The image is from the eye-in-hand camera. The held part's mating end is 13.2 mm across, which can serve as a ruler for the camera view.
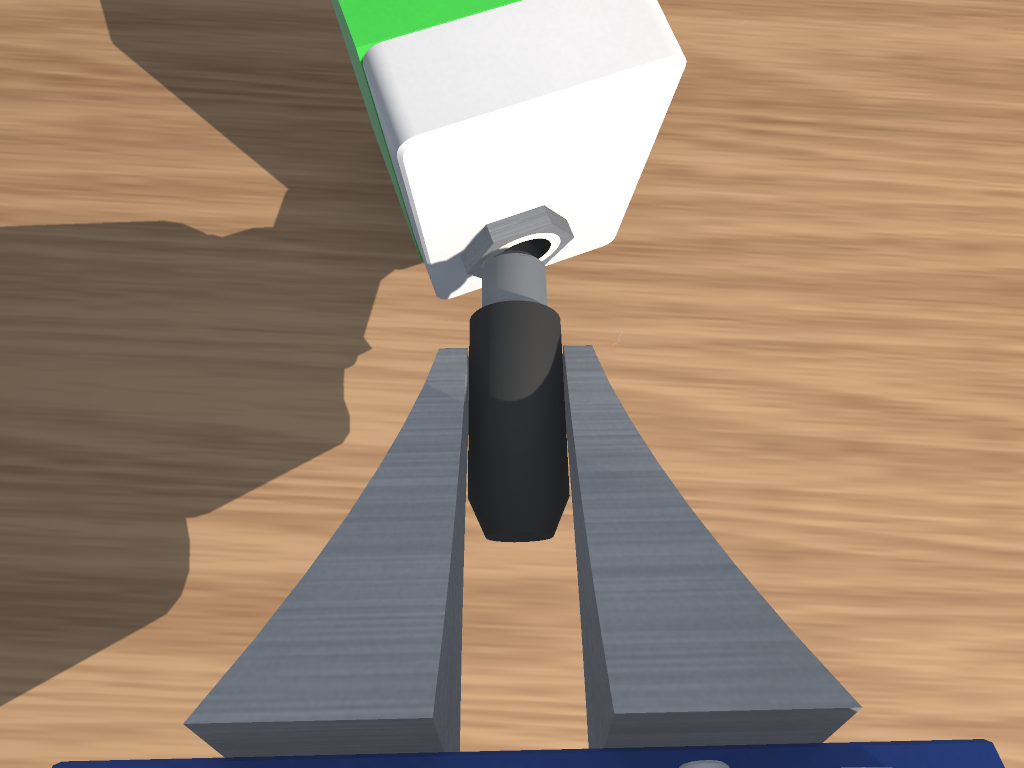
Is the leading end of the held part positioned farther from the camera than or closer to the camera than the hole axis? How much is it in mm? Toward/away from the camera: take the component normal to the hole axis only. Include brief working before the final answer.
Tip at (513, 262), hole at (521, 255)
Gap along the axis ≈ 1.9 mm
Pushed straight in, it lands at (510, 255)
Its miss has a component of 4.3 px closer to the camera
Scale that way ≈ 1.76 px/mm
Offset = 4.3 / 1.76 = 2.4 mm
Answer: 2.4 mm closer
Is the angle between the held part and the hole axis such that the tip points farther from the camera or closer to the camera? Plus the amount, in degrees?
14° farther
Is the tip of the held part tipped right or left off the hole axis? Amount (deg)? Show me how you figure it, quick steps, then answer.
Tip at (513, 262)
50 mm back along its center line: (518, 503)
If it were straight, that would be at (604, 491)
The difference has a component of 79.7 px left
At about 5.4 px/mm, that's 79.7 / 5.4 = 14.8 mm
Its tail end leans asin(14.8 / 50) = 17° that way, so its tip points right
Answer: 17° right
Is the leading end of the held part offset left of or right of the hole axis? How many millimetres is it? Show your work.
Tip at (513, 262), hole at (521, 255)
Gap along the axis ≈ 1.9 mm
Pushed straight in, it lands at (510, 255)
Its miss has a component of 9.7 px left
Scale that way ≈ 4.77 px/mm
Offset = 9.7 / 4.77 = 2.0 mm
Answer: 2.0 mm left
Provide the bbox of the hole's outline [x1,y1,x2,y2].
[491, 238, 550, 271]
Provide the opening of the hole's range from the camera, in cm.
13.7 cm
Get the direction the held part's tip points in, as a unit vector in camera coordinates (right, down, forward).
[-0.02, -0.92, 0.39]
